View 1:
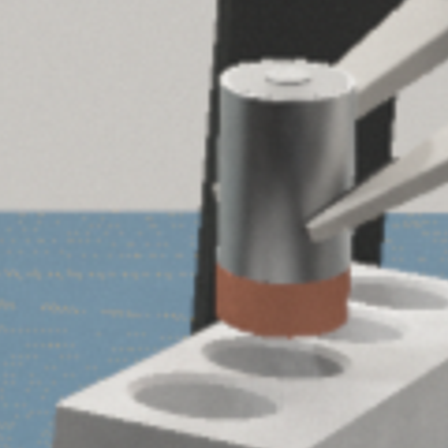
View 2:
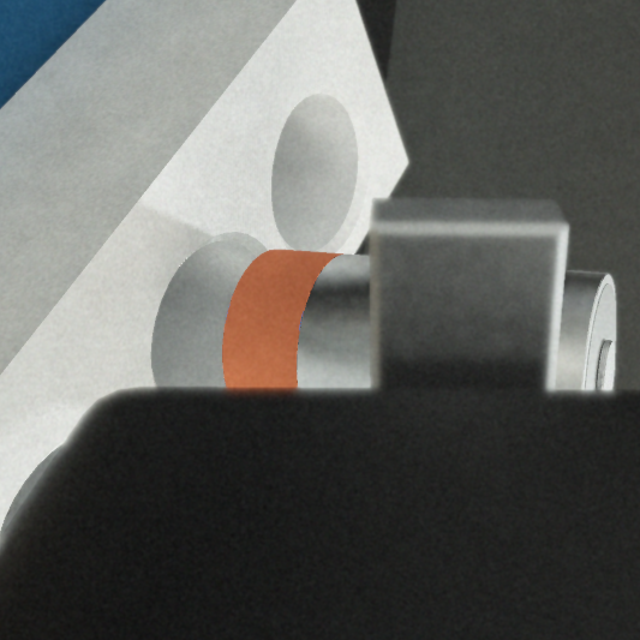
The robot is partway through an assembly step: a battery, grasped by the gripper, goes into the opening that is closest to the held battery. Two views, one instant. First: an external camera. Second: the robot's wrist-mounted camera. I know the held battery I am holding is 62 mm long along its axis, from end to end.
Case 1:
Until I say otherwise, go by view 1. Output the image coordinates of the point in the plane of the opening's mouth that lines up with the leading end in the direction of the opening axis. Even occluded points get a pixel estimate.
[278, 358]
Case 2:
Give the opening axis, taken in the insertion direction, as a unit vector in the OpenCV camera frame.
[-0.07, 0.99, 0.15]
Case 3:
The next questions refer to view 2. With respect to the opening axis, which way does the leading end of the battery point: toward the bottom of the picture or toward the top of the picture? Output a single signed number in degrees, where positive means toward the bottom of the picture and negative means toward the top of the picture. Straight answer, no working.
+7.0
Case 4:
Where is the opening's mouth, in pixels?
[223, 330]
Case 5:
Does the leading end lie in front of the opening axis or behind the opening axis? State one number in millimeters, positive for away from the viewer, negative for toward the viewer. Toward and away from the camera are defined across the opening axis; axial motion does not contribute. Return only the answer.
-0.5
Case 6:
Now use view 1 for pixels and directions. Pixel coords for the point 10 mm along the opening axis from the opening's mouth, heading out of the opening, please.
[279, 318]
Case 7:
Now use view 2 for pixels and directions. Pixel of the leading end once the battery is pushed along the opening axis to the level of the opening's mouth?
[222, 325]
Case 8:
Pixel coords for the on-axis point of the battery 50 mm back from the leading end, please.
[534, 367]
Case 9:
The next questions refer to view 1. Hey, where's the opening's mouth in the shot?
[276, 357]
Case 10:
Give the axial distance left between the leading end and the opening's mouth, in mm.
11.2 mm
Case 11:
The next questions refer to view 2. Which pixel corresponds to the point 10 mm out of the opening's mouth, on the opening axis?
[265, 341]
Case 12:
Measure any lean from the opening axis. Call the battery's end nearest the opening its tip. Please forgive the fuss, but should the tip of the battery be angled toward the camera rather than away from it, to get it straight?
No
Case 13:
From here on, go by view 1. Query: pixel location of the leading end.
[282, 314]
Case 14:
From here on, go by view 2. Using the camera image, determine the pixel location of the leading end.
[270, 337]
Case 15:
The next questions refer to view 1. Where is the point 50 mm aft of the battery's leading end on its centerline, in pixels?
[287, 122]
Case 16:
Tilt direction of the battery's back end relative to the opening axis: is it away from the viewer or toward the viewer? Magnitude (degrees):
Toward, 7.4°
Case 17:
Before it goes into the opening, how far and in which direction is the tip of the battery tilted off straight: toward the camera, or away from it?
7.4° away from the camera
